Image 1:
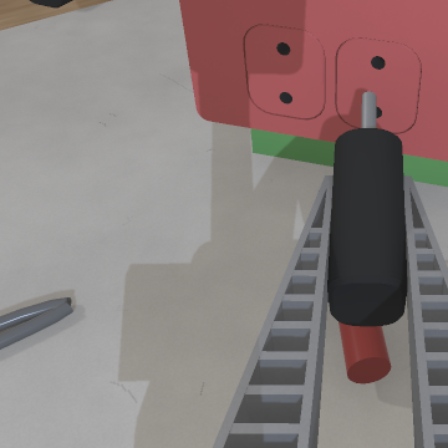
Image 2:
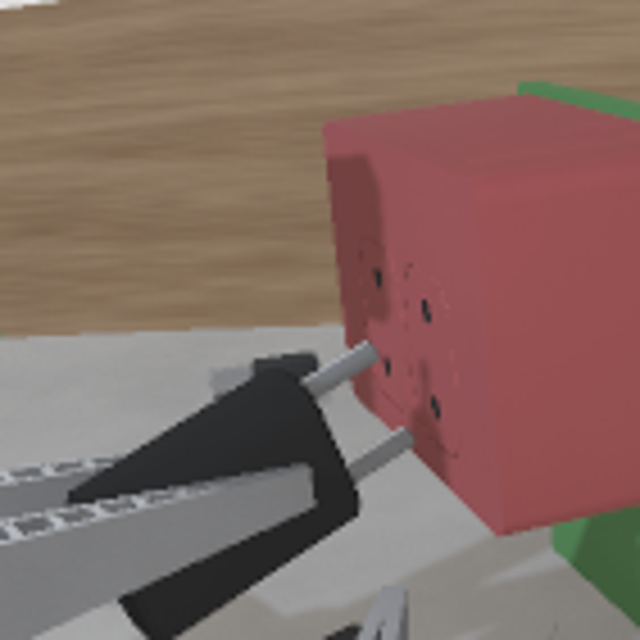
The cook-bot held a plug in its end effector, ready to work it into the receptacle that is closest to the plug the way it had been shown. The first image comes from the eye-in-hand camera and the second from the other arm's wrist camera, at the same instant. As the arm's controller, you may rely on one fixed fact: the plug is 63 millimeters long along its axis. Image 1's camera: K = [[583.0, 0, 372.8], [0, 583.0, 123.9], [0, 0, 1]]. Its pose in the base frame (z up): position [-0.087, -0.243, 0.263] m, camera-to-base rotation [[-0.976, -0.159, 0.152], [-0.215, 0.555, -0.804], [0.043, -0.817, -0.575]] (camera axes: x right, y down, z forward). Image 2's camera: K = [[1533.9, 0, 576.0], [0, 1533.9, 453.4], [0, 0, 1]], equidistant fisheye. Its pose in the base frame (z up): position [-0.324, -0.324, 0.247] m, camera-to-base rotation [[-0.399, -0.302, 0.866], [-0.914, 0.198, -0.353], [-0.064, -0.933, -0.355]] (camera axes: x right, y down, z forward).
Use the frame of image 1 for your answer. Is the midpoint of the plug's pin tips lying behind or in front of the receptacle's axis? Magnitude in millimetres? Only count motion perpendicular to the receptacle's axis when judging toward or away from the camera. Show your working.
Image 1: tip at (368, 114), receptacle at (376, 88)
Image 2: tip at (391, 393), receptacle at (431, 360)
Let g be the gap along the axis, d the offset away from image 1's camera, and s the offset to the right in image 1
s ≈ 0.9 mm
In image 1 it looks 8.8 mm out along the axis: 0.55 g + 0.84 d = 8.8
In image 2 it looks 8.5 mm out along the axis: 0.96 g + 0.15 d - 0.23 s = 8.5
Solving: g = 8.3 mm, d = 5.1 mm
Answer: 5.1 mm behind

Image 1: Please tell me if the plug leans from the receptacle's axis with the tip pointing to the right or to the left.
Left

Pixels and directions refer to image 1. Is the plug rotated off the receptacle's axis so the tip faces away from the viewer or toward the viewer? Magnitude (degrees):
13 deg toward
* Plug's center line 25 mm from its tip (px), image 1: (368, 179)
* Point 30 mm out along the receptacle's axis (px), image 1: (354, 140)
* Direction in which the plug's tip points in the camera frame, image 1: [0.00, -0.79, 0.62]
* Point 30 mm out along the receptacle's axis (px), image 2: (277, 389)
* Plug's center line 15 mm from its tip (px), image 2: (327, 433)
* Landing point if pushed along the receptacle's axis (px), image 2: (432, 385)
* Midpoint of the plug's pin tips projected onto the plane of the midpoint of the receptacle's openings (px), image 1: (374, 101)

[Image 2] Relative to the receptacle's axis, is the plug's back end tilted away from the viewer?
No
